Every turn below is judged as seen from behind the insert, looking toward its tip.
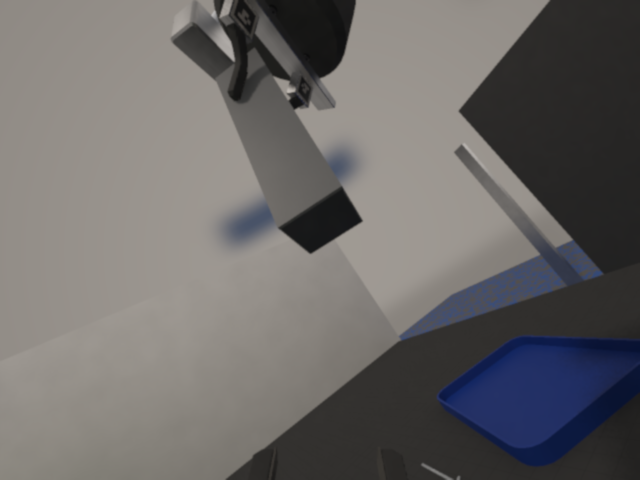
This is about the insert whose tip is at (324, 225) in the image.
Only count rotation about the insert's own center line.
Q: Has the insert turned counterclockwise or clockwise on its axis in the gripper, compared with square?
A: Counterclockwise
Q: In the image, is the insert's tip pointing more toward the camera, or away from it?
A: Toward
